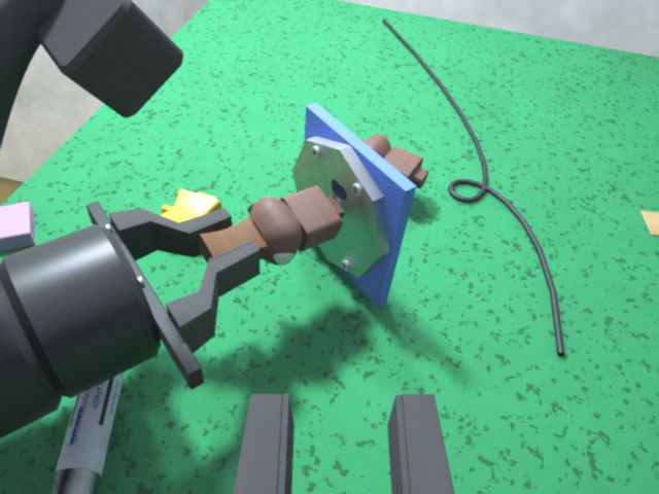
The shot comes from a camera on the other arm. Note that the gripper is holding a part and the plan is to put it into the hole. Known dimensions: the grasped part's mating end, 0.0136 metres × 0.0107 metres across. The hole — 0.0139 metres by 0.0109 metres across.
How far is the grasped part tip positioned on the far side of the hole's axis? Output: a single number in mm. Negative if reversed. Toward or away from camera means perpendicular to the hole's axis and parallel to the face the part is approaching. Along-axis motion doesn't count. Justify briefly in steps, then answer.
Tip at [336, 207], hole at [339, 190]
Gap along the axis ≈ 3.1 mm
Pushed straight in, it lands at [341, 205]
Its miss has a component of 3.8 px away from the camera
Scale that way ≈ 0.94 px/mm
Offset = 3.8 / 0.94 = 4.0 mm
Answer: 4.0

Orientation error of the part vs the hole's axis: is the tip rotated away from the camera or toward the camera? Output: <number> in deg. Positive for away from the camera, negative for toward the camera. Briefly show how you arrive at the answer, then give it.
If it were straight, the part would be seen about 61° from end-on
It's seen about 58° from end-on
Its rear end leans 61 - 58 = 3° toward the camera, so its tip points away from the camera
Answer: 3

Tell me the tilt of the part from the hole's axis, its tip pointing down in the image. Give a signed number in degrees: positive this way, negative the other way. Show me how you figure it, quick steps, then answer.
Tip at [336, 207]
50 mm back along its center line: [255, 238]
If it were straight, that would be at [255, 243]
The difference has a component of 4.7 px up in the image
At about 2.05 px/mm, that's 4.7 / 2.05 = 2.3 mm
Its rear end leans asin(2.3 / 50) = 3° that way, so its tip points down in the image
Answer: 3

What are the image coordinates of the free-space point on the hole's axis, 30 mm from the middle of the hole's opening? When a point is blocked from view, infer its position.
[291, 210]

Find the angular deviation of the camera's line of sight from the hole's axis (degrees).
60°

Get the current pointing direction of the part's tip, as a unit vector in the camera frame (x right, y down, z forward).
[0.80, -0.33, 0.50]
